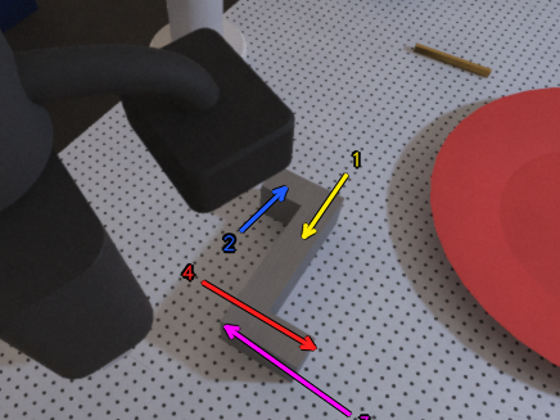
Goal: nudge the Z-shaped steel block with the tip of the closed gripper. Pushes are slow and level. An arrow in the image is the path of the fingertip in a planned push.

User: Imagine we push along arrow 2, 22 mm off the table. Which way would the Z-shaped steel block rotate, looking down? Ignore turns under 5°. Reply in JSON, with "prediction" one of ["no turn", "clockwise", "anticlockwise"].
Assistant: {"prediction": "clockwise"}
